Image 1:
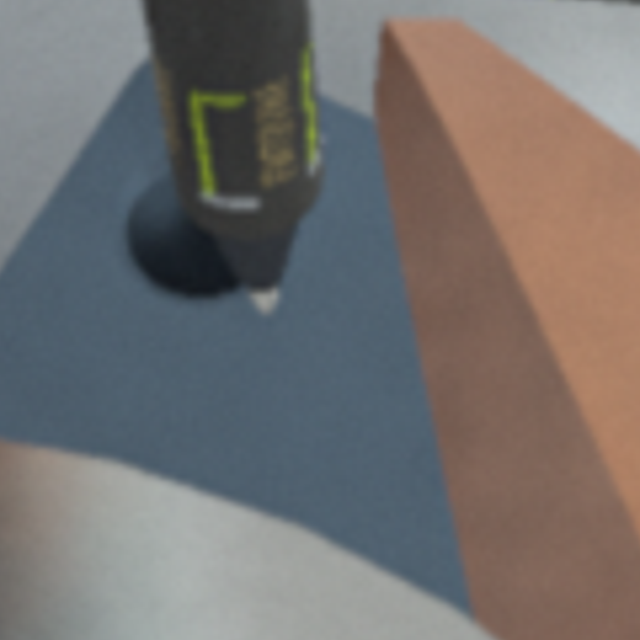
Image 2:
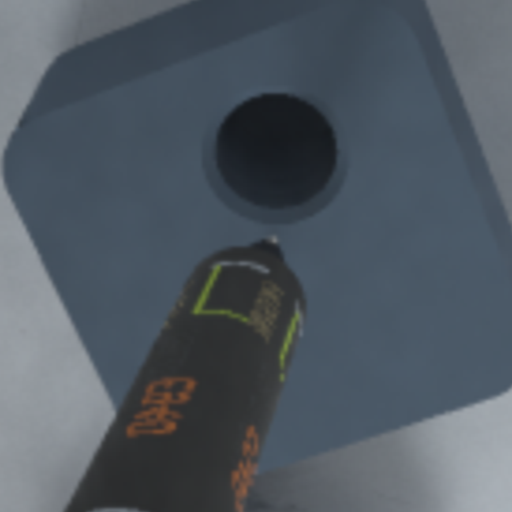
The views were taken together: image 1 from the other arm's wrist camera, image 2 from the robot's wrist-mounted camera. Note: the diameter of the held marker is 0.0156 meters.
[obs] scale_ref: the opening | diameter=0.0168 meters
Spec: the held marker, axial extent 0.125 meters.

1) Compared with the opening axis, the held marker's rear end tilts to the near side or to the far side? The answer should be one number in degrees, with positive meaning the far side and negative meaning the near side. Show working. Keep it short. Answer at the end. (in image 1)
If it were straight, the held marker would be seen about 27° from end-on
It's seen about 29° from end-on
Its rear end leans 29 - 27 = 2° to the far side, so its leading end points to the near side
Answer: 2

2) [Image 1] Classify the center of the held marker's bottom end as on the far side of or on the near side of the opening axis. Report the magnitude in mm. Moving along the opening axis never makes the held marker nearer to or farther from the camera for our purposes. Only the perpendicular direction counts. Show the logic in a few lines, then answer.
Image 1: leading end at (265, 306), opening at (197, 226)
Image 2: leading end at (271, 241), opening at (275, 156)
Let g be the gap along the axis, d the offset away from image 1's camera, and s the offset to the right in image 1
s ≈ 8.4 mm
In image 1 it looks -8.2 mm out along the axis: 0.48 g + 0.87 d - 0.03 s = -8.2
In image 2 it looks 11.7 mm out along the axis: 0.36 g - 0.76 d + 0.54 s = 11.7
Solving: g = 0.3 mm, d = -9.3 mm
Answer: 9.3 mm to the near side

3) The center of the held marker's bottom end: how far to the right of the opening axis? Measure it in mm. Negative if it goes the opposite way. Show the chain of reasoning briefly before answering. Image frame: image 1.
Leading end at (265, 306), opening at (197, 226)
Gap along the axis ≈ 0.2 mm
Pushed straight in, it lands at (265, 307)
Its miss has a component of 74.2 px right
Scale that way ≈ 8.83 px/mm
Offset = 74.2 / 8.83 = 8.4 mm
Answer: 8.4

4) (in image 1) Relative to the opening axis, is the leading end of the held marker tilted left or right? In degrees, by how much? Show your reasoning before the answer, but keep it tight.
Leading end at (265, 306)
50 mm back along its center line: (230, 43)
If it were straight, that would be at (293, 59)
The difference has a component of 63.1 px left
At about 10.62 px/mm, that's 63.1 / 10.62 = 5.9 mm
Its rear end leans asin(5.9 / 50) = 7° that way, so its leading end points right
Answer: 7 degrees right
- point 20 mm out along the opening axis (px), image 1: (202, 135)
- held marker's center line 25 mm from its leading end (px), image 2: (246, 299)
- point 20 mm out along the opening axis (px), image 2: (265, 212)
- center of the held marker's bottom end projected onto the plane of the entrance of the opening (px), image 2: (271, 240)

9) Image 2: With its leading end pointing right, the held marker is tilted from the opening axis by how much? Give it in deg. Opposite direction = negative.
5

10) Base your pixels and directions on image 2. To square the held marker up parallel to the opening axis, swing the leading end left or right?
left
